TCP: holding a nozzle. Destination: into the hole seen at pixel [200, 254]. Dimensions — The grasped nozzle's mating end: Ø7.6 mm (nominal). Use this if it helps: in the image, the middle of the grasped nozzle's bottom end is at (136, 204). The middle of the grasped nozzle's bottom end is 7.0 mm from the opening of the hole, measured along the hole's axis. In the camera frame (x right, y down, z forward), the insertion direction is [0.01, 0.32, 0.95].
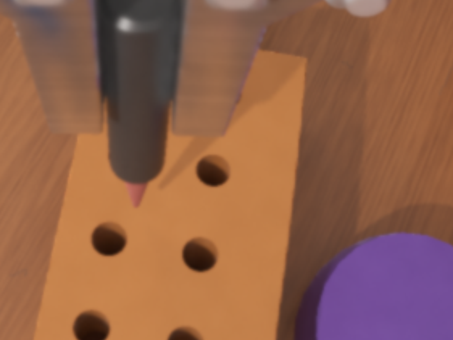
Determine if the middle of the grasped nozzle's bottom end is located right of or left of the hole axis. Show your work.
Leading end at (136, 204), hole at (200, 254)
Gap along the axis ≈ 7.0 mm
Pushed straight in, it lands at (135, 214)
Its miss has a component of 69.3 px left
Scale that way ≈ 4.28 px/mm
Offset = 69.3 / 4.28 = 16.2 mm
Answer: Left
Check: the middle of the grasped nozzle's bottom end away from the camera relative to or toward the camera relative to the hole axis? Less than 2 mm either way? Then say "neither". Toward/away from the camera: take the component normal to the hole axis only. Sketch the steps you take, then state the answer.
Leading end at (136, 204), hole at (200, 254)
Gap along the axis ≈ 7.0 mm
Pushed straight in, it lands at (135, 214)
Its miss has a component of 30.0 px away from the camera
Scale that way ≈ 4.06 px/mm
Offset = 30.0 / 4.06 = 7.4 mm
Answer: Away
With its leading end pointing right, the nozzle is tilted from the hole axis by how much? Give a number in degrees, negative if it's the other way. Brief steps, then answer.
Leading end at (136, 204)
50 mm back along its center line: (138, 101)
If it were straight, that would be at (138, 101)
The difference has a component of 0.0 px right
At about 5.91 px/mm, that's 0.0 / 5.91 = 0.0 mm
Its top leans asin(0.0 / 50) = 0° that way
Answer: 0
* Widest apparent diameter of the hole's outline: 37 px
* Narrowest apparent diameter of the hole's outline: 35 px
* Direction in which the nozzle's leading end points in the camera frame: [0.01, 0.32, 0.95]
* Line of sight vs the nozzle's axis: 20°
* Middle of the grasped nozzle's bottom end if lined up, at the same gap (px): (202, 245)
